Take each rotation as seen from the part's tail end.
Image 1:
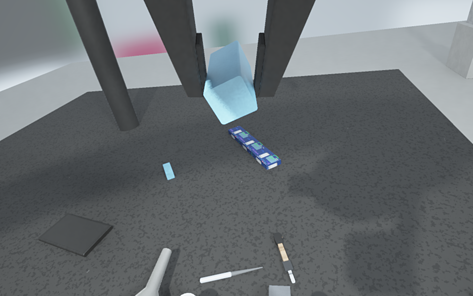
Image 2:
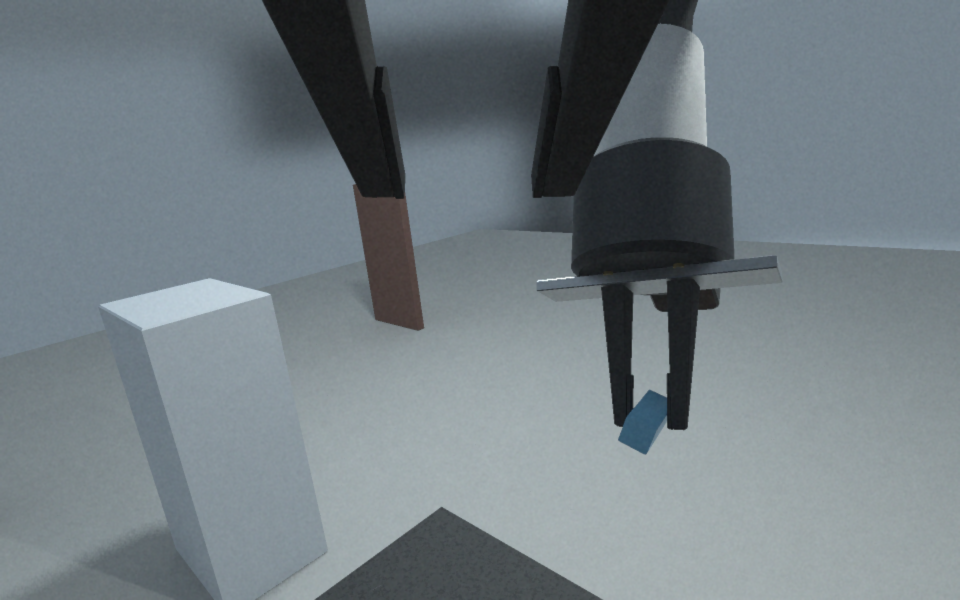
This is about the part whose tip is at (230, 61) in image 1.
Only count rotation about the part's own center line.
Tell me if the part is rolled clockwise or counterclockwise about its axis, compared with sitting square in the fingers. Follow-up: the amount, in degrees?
27° counterclockwise

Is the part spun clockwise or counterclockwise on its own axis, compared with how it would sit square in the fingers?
counterclockwise
